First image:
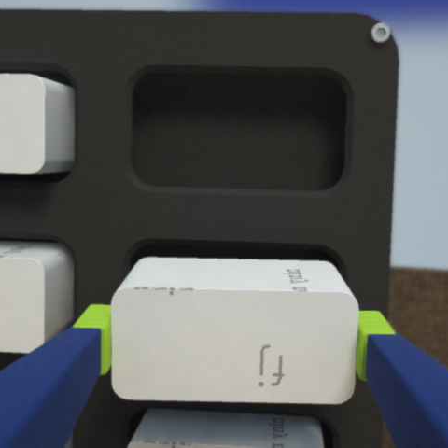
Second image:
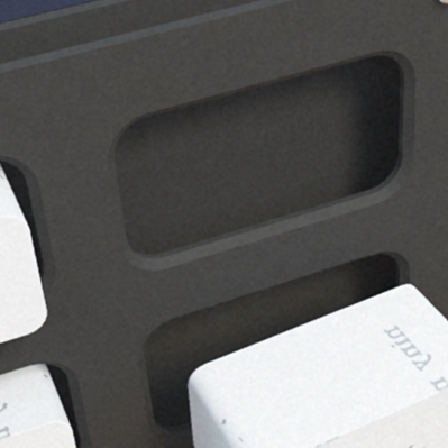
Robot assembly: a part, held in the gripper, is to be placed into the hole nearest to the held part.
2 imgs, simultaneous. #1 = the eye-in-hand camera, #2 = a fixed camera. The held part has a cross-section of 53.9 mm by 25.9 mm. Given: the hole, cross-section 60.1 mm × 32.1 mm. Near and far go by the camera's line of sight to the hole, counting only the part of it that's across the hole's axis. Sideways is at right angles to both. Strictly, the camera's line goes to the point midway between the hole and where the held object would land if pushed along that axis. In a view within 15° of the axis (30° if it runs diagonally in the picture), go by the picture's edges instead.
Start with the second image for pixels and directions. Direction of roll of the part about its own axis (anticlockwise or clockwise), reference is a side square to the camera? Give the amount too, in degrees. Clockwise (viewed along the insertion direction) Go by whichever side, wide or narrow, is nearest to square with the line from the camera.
clockwise, 25°
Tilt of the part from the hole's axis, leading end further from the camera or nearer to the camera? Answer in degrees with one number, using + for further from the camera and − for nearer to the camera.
-5
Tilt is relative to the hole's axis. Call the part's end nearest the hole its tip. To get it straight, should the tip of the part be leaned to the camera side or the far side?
Lean it 5° to the far side.
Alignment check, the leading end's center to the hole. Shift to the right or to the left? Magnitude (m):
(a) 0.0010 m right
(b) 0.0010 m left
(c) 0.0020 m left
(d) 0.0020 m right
c
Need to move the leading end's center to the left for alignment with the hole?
yes
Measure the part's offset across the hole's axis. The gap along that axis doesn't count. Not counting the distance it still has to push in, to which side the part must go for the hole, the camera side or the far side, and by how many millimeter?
To the far side, 0.9 mm.
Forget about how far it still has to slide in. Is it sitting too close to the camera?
Yes
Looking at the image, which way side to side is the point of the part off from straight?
Left
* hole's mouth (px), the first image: (232, 303)
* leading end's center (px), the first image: (235, 306)
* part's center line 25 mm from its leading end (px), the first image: (234, 341)
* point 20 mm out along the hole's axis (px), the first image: (225, 323)
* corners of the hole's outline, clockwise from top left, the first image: (128, 243), (341, 251), (337, 364), (126, 354)
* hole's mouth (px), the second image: (281, 347)
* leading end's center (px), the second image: (306, 367)
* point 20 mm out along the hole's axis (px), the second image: (322, 408)
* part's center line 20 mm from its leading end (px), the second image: (357, 433)
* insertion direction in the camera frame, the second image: [-0.36, -0.49, 0.79]
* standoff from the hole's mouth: 0.0094 m
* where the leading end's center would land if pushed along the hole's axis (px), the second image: (287, 340)
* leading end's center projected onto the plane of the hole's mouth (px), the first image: (237, 298)
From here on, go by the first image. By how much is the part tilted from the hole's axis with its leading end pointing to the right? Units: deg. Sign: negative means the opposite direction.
-4
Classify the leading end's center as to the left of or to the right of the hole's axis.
right
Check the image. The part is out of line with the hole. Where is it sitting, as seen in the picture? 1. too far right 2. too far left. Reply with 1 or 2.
1
